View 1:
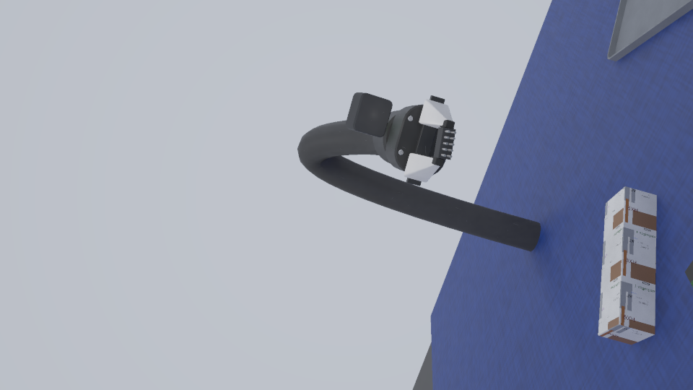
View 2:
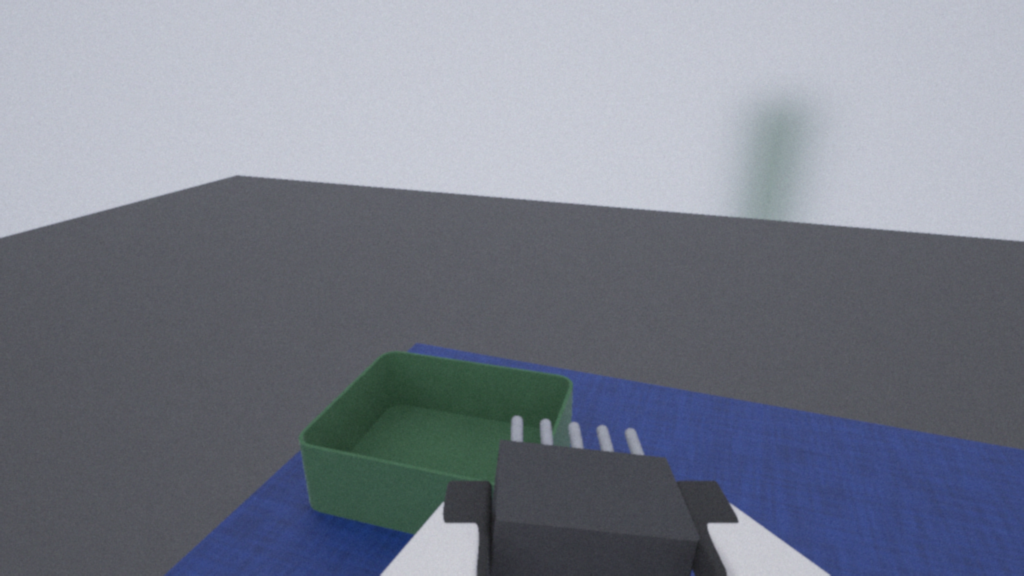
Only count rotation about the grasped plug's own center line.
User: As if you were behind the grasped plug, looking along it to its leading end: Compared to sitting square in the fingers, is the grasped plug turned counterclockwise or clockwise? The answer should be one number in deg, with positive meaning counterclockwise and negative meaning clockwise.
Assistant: -7
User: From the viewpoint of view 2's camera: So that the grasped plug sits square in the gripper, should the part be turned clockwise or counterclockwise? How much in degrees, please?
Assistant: 7° counterclockwise
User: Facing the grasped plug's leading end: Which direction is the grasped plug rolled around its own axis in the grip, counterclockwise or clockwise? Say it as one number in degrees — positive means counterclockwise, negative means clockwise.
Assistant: 7
